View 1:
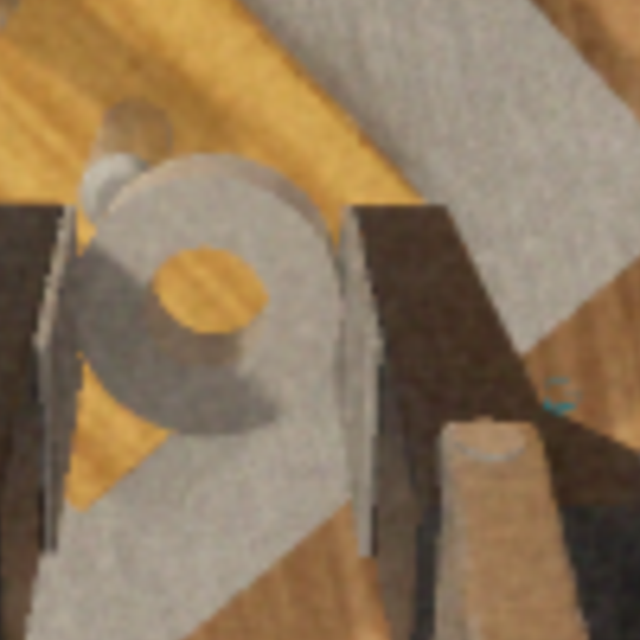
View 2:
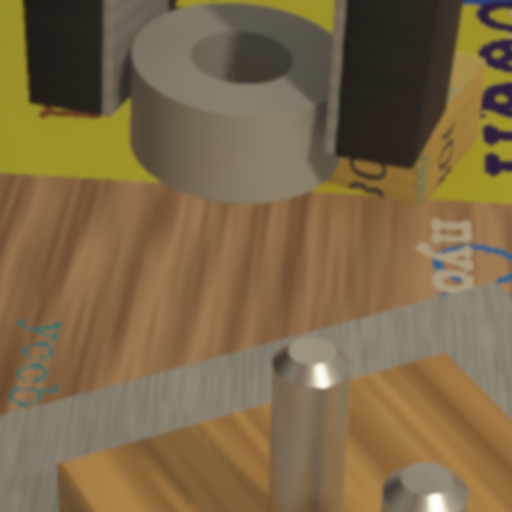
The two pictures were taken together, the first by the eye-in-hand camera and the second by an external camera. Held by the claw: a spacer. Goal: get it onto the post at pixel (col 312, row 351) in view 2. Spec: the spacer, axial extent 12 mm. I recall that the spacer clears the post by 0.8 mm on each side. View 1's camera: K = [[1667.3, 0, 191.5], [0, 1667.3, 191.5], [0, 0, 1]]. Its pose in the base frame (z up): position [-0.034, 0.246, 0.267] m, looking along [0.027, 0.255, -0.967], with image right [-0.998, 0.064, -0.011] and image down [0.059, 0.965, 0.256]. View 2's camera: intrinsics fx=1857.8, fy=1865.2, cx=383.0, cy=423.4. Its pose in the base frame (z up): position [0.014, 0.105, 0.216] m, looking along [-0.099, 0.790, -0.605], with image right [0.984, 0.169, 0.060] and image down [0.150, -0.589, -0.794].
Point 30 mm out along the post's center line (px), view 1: [106, 279]
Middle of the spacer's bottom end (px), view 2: [236, 144]
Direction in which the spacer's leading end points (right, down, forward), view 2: [-0.11, 0.75, 0.65]
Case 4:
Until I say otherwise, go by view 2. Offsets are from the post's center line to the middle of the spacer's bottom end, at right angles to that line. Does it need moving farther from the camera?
No.
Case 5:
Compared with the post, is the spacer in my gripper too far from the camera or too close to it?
It's too far from the camera.
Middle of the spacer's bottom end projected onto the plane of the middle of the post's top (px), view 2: [233, 334]
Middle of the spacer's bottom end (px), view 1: [213, 276]
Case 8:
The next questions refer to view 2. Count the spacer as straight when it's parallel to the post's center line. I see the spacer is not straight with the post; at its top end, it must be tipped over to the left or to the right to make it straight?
It must be tipped to the left.
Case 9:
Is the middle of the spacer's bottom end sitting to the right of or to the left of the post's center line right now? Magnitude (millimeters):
Left, 10.2 mm
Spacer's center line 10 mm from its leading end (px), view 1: [207, 303]
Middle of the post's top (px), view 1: [121, 200]
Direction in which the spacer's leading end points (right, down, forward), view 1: [0.08, -0.20, 0.98]
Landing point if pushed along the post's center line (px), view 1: [213, 204]
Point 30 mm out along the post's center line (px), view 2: [321, 142]
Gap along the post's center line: 27.6 mm
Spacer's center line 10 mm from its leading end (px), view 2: [241, 71]
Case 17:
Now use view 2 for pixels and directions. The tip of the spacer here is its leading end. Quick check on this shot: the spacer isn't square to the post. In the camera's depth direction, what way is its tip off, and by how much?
Away from the camera, 4°
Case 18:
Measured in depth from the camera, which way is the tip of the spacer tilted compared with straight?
Away from the camera
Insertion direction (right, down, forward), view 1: [0.01, -0.26, 0.97]
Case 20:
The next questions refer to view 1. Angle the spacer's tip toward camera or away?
toward
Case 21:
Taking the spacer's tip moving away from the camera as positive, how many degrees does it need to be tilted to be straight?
-3°
